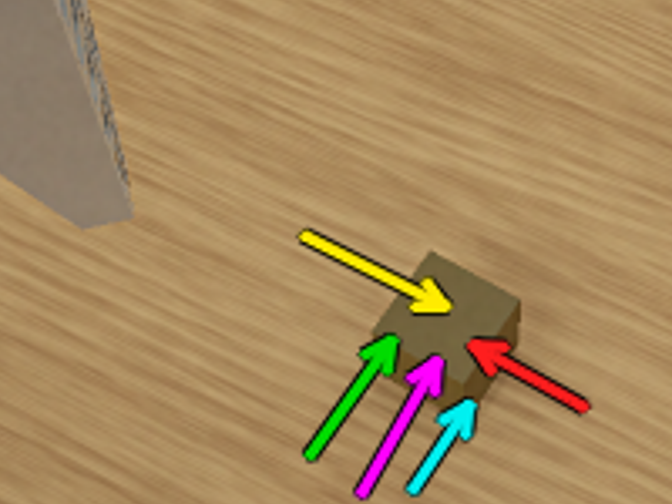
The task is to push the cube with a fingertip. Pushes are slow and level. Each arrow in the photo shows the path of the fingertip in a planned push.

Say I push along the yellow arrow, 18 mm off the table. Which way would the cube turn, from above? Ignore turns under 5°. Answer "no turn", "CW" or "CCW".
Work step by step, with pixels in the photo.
The push goes from (305, 235) to (444, 306).
In the photo, it goes mostly right.
The center of mass is at (448, 337). Projected to the push's height, it's at (447, 333).
The push's line passes above the center of mass.
Pushing right, above the center of mass, turns it clockwise.
Answer: CW
